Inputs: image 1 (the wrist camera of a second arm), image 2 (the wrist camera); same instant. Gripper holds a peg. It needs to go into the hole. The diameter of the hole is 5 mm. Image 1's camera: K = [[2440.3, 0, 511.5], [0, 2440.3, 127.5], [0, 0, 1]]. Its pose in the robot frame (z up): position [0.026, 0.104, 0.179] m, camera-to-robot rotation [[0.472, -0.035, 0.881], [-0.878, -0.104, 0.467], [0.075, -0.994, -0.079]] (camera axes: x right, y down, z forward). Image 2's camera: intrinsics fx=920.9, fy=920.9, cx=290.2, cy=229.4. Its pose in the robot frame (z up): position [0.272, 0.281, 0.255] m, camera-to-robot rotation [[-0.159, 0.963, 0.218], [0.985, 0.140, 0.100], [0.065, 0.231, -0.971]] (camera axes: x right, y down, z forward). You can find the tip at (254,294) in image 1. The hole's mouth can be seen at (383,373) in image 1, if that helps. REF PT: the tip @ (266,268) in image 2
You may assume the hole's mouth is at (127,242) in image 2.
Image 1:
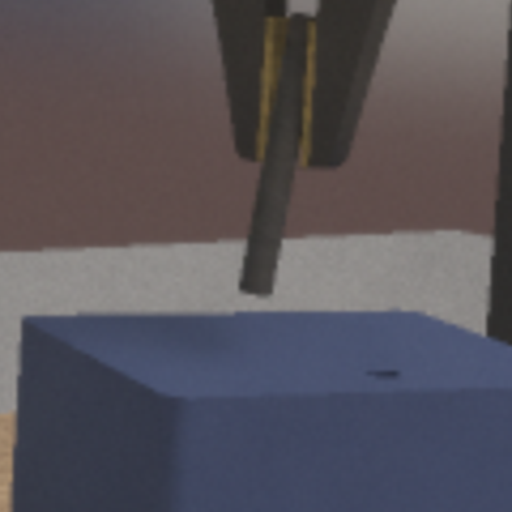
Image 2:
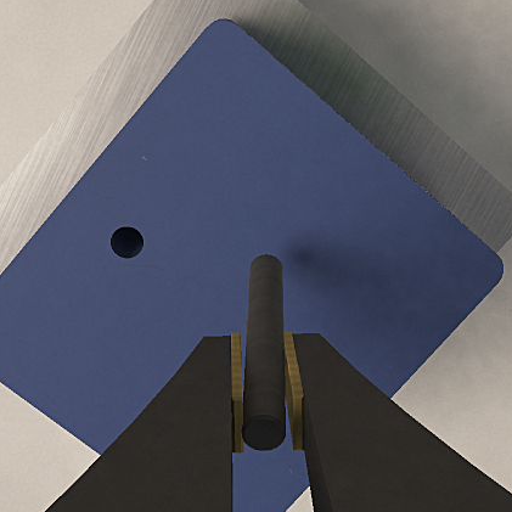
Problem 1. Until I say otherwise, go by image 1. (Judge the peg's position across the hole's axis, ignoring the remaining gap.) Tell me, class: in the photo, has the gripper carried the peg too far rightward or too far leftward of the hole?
It has carried it too far leftward.

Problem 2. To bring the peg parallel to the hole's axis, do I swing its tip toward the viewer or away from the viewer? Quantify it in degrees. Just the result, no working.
Away, 8.9 degrees

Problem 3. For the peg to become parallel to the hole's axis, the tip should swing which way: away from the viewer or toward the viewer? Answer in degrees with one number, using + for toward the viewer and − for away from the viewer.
-8.9

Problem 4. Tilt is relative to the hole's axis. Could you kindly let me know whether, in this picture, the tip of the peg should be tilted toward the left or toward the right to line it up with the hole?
The tip should be tilted toward the right.

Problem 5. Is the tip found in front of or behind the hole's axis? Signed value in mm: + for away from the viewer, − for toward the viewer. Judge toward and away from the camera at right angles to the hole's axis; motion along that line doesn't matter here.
10.1
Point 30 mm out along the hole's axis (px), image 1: (399,154)
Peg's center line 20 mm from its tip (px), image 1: (281,153)
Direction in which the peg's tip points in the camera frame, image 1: [-0.18, 0.98, -0.08]
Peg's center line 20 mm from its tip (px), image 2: (265,339)
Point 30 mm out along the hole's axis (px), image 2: (100,303)
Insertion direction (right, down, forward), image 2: [-0.07, -0.23, 0.97]
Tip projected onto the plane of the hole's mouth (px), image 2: (264,253)
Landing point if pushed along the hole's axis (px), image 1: (250,352)

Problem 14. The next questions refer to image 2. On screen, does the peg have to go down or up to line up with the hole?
Up
